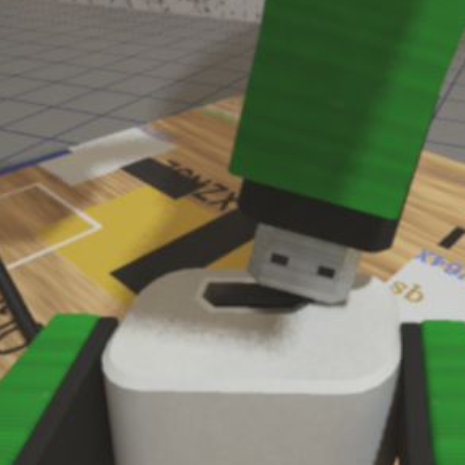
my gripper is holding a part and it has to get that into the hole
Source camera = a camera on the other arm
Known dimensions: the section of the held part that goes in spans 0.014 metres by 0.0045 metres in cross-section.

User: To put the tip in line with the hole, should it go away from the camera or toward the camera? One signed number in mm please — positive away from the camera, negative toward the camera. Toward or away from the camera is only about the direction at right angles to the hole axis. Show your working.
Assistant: Tip at [297, 284], hole at [256, 295]
Gap along the axis ≈ 2.0 mm
Pushed straight in, it lands at [297, 297]
Its miss has a component of 6.7 px toward the camera
Scale that way ≈ 5.07 px/mm
Offset = 6.7 / 5.07 = 1.3 mm
Final answer: 1.3

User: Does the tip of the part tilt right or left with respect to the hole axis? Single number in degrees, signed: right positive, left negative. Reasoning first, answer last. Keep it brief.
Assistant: Tip at [297, 284]
10 mm back along its center line: [316, 217]
If it were straight, that would be at [296, 217]
The difference has a component of 20.6 px right
At about 7.81 px/mm, that's 20.6 / 7.81 = 2.6 mm
Its rear end leans asin(2.6 / 10) = 15° that way, so its tip points left
Final answer: -15

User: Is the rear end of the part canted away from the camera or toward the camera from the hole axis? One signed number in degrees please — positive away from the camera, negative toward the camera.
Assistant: 1

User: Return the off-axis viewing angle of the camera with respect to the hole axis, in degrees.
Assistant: 52°

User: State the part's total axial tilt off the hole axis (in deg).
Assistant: 15°
